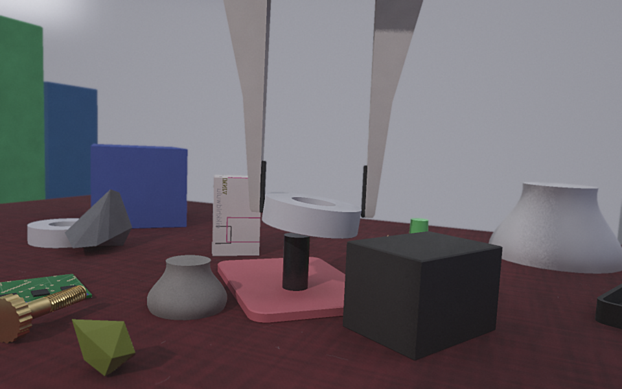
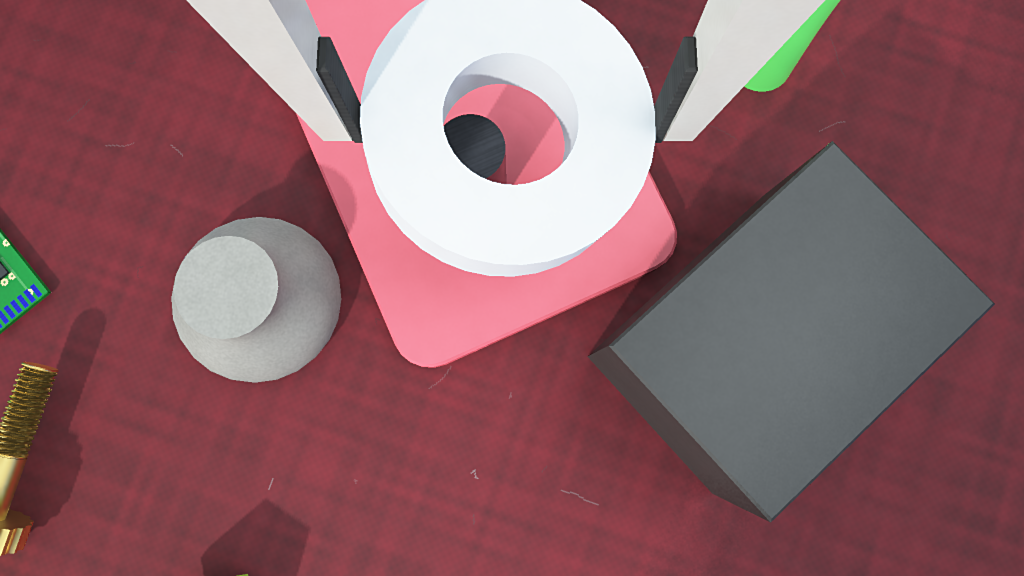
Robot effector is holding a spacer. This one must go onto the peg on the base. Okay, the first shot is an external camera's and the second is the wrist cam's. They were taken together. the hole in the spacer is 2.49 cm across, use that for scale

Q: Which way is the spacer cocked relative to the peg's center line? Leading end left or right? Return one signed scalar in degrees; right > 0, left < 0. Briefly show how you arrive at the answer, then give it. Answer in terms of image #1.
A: Leading end at (309, 226)
10 mm back along its center line: (312, 208)
If it were straight, that would be at (310, 208)
The difference has a component of 2.1 px right
At about 1.79 px/mm, that's 2.1 / 1.79 = 1.2 mm
Its upper end leans asin(1.2 / 10) = 7° that way, so its leading end points left
Answer: -7
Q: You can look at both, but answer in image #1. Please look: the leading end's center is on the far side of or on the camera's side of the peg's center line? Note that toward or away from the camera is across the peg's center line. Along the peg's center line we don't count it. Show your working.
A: Image #1: leading end at (309, 226), peg at (297, 235)
Image #2: leading end at (503, 143), peg at (470, 147)
Let g be the gap along the axis, d the offset away from image #1's camera, and s the offset to the right in image #1
s ≈ 6.8 mm
In image #1 it looks 5.1 mm out along the axis: 0.98 g + 0.19 d = 5.1
In image #2 it looks -0.2 mm out along the axis: 0.32 g + 0.94 d - 0.09 s = -0.2
Solving: g = 5.5 mm, d = -1.4 mm
Answer: camera's side
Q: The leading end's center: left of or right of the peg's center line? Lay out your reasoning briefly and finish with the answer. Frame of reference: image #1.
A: Leading end at (309, 226), peg at (297, 235)
Gap along the axis ≈ 5.5 mm
Pushed straight on, it lands at (309, 236)
Its miss has a component of 12.1 px right
Scale that way ≈ 1.78 px/mm
Offset = 12.1 / 1.78 = 6.8 mm
Answer: right
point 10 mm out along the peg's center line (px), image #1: (297, 217)
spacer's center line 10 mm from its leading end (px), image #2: (508, 126)
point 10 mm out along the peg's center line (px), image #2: (467, 131)
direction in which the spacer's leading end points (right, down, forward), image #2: [-0.12, 0.13, 0.98]
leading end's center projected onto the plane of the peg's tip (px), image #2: (503, 152)
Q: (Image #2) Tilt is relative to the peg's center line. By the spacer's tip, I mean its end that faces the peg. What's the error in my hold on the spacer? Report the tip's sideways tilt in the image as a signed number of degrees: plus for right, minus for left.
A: -7°
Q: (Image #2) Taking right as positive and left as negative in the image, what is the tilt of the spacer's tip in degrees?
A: -7°
